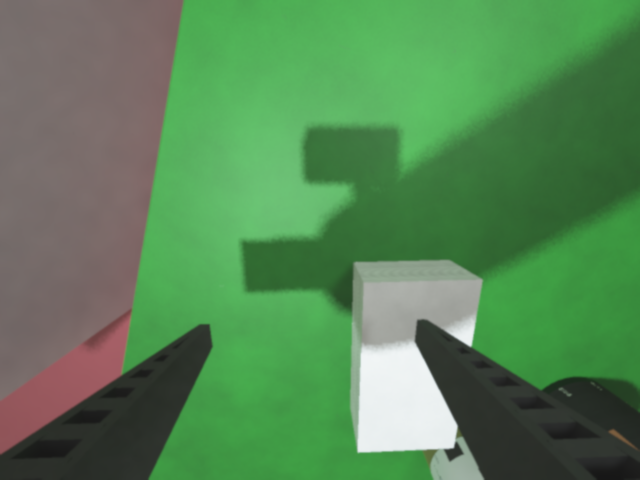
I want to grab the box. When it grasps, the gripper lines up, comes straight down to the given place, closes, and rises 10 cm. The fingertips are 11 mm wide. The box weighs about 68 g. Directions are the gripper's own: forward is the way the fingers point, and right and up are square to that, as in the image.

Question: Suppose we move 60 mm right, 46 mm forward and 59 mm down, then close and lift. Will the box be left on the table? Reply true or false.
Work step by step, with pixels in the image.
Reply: Open fingertips: [342, 365] and [465, 362]
Their height above the table: 20 mm
Way in: clear.
The fingers overlap it by 13 mm from their tips.
Width at the pads: 65 mm
Once gripped, the pads press on it head-on.
Weight: about 68 g
Center of mass: [403, 355], 4 mm horizontally from the middle of where it's gripped
The pads can hold that.
Answer: false

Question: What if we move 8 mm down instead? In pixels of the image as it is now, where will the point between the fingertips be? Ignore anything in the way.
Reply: [314, 349]

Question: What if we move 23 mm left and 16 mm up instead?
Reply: [255, 299]
